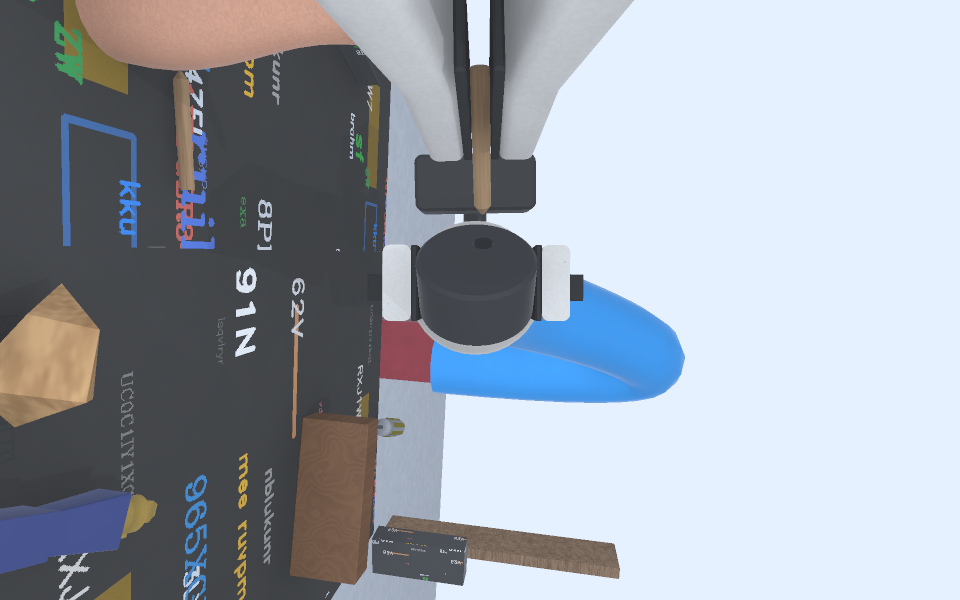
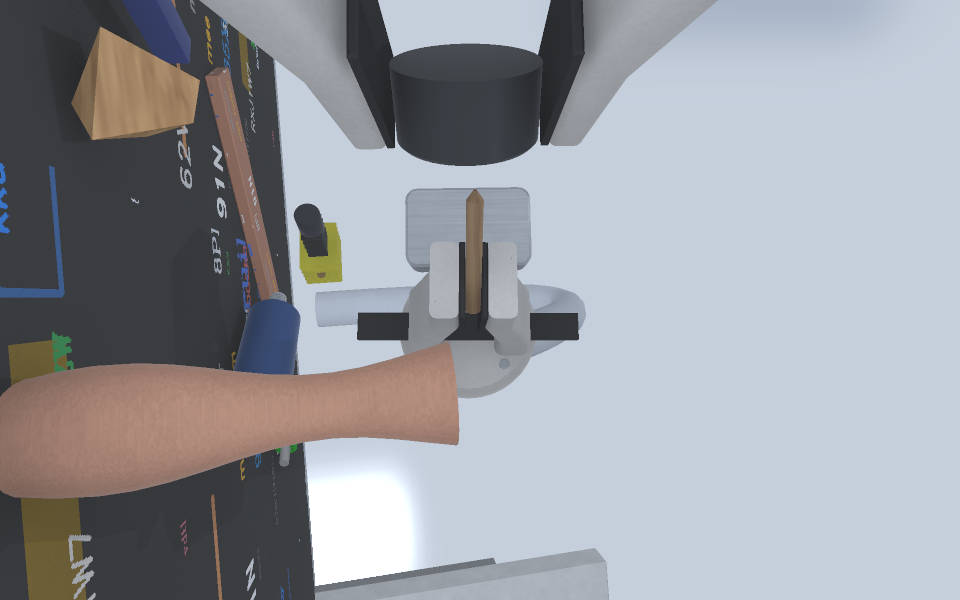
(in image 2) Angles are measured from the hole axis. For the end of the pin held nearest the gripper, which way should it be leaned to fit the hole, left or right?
right

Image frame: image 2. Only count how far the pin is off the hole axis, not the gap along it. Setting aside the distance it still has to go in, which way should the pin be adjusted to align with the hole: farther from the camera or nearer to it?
Nearer
